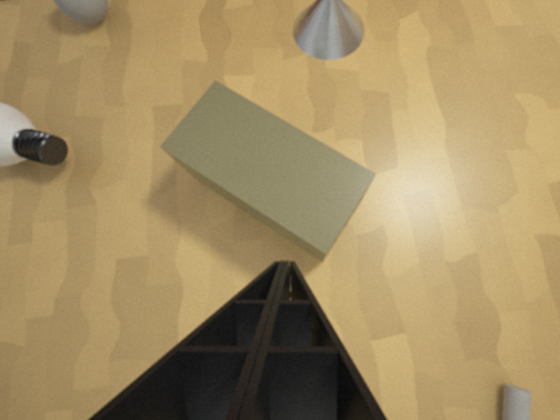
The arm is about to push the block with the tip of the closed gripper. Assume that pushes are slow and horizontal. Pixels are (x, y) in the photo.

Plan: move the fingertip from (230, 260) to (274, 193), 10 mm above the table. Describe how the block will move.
It slides along with almost no turn.
